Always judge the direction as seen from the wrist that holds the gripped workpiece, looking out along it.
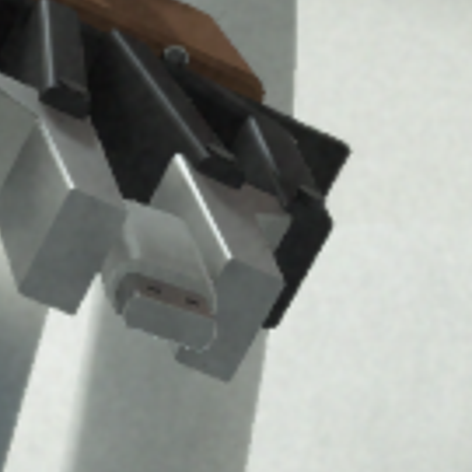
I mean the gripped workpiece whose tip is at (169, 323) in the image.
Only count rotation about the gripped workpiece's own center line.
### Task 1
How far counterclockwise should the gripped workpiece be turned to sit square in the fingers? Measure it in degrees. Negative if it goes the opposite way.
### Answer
5
